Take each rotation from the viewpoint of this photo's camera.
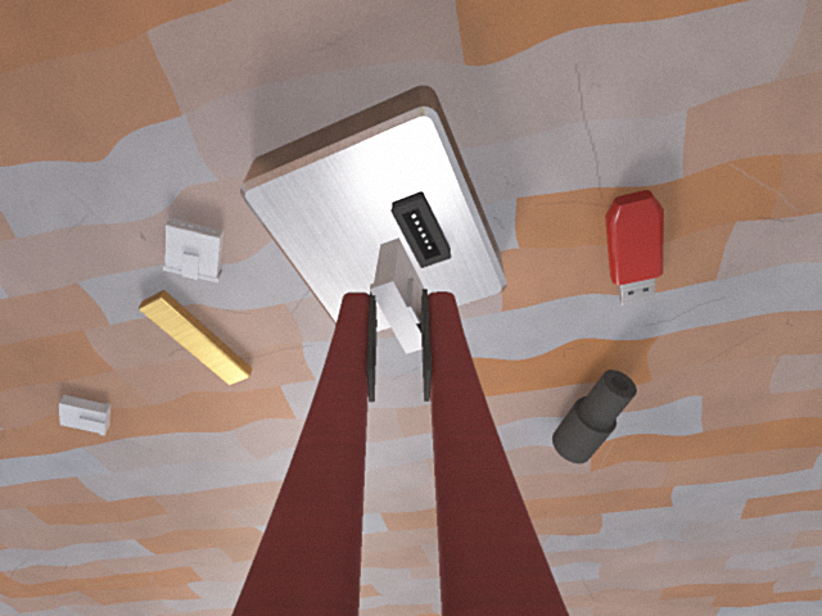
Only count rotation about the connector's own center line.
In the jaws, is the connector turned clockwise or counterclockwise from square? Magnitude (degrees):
Counterclockwise, 24 degrees
